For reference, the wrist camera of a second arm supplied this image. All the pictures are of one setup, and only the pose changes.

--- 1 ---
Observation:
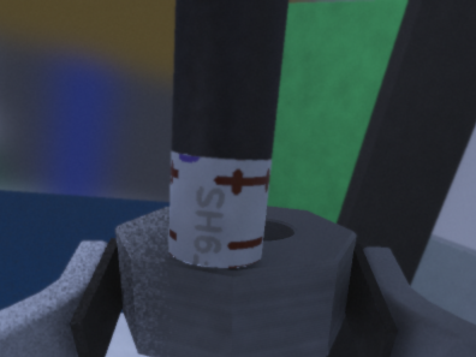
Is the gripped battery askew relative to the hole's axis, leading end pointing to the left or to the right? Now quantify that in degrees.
3° left

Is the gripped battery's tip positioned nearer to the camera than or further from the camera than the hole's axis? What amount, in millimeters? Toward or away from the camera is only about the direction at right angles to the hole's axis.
22 mm nearer
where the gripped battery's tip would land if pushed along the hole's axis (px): x=215, y=257
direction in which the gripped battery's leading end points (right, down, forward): [-0.08, 0.93, 0.37]

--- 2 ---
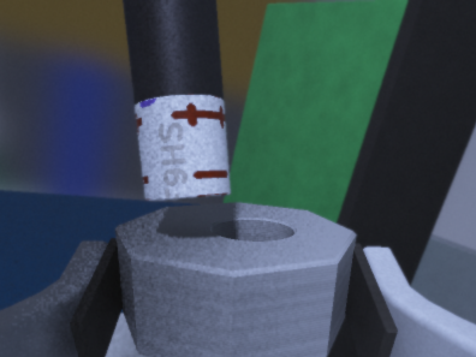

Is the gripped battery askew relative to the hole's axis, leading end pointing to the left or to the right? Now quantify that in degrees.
5° right

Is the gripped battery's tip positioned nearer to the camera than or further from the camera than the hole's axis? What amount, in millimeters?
9 mm nearer
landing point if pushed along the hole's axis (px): x=189, y=238
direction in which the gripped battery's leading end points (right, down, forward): [0.08, 0.97, 0.21]
